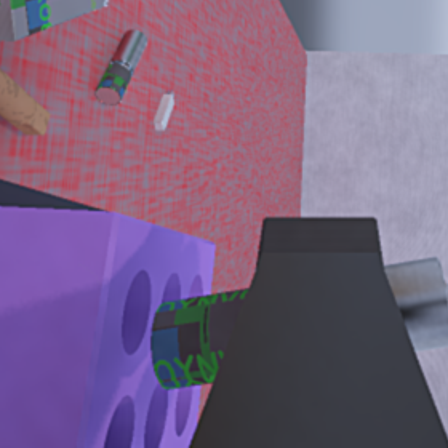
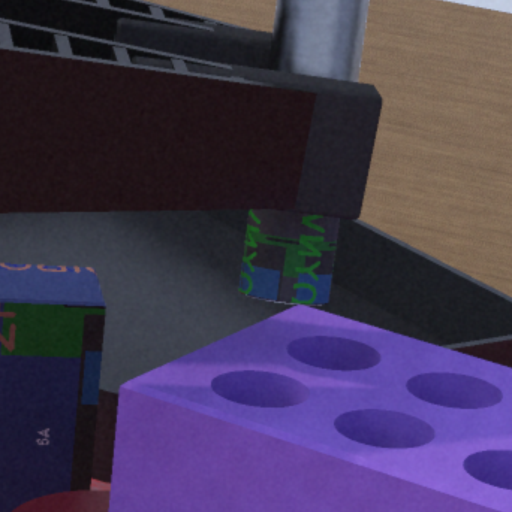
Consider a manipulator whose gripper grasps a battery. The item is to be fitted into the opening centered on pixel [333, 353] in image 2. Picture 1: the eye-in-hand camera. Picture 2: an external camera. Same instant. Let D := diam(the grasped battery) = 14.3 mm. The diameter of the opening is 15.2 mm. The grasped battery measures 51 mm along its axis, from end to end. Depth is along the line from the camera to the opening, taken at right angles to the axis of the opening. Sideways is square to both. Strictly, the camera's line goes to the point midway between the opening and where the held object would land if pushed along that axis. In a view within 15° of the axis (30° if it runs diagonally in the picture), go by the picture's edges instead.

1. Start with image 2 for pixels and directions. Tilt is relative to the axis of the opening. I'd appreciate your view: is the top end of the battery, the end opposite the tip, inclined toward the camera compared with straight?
No
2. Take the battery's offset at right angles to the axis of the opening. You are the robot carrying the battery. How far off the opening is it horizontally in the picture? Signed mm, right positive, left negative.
-8.9 mm
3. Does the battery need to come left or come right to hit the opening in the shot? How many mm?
Right, 8.9 mm
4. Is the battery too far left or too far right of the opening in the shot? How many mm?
Left, 8.9 mm
